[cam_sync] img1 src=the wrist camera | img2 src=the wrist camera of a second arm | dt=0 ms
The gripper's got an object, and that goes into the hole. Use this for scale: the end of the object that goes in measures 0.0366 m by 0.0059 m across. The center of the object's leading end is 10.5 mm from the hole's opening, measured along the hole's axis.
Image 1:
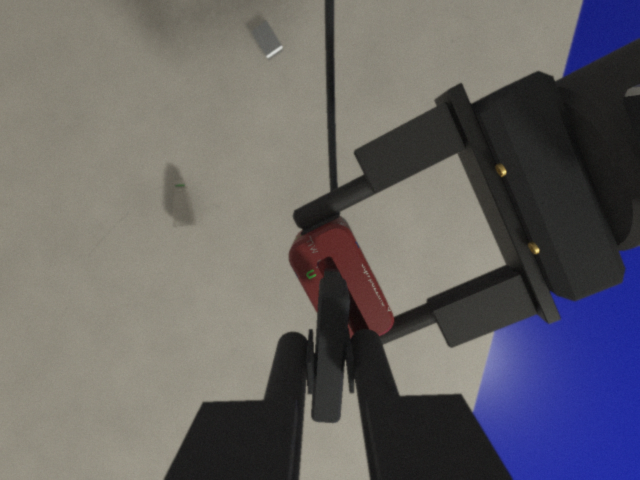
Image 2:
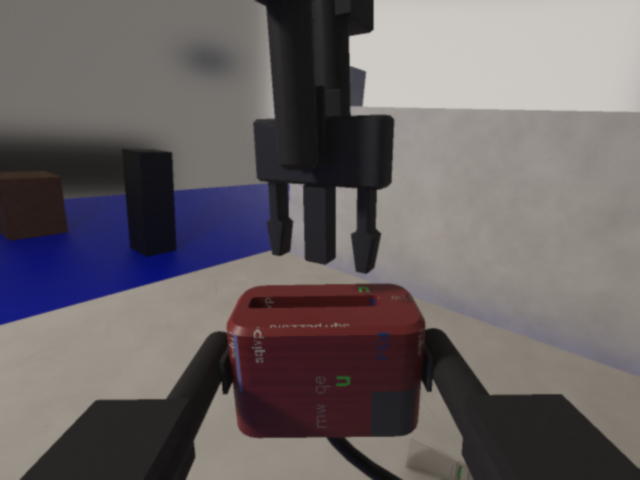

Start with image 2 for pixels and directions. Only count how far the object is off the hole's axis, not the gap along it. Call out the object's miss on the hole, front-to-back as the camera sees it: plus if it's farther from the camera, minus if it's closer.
+5.8 mm

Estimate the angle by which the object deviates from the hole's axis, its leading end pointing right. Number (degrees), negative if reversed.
0

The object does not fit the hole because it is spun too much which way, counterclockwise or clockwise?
clockwise

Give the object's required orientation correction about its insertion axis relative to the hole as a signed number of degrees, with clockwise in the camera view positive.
-31°

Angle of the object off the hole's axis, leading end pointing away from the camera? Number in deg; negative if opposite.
0

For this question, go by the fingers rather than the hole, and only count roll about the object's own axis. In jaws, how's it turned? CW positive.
+6°

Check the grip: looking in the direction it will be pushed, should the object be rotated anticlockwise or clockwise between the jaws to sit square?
It should be rotated anticlockwise between the jaws.
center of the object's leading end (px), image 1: (329, 308)
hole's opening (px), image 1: (343, 297)
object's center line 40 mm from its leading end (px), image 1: (329, 360)
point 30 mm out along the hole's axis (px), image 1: (347, 327)
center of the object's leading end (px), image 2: (320, 260)
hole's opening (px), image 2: (314, 301)
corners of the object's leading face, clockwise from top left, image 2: (271, 254), (282, 249), (375, 267), (366, 274)
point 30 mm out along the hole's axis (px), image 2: (311, 200)
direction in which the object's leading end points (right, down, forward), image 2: [0.01, 0.96, 0.29]
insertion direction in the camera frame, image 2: [0.02, 0.96, 0.29]
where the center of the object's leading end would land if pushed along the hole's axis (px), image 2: (321, 292)
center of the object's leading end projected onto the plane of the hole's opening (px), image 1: (329, 299)

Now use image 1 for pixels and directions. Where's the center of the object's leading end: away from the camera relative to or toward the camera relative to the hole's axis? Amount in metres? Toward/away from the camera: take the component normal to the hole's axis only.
away, 0.0004 m
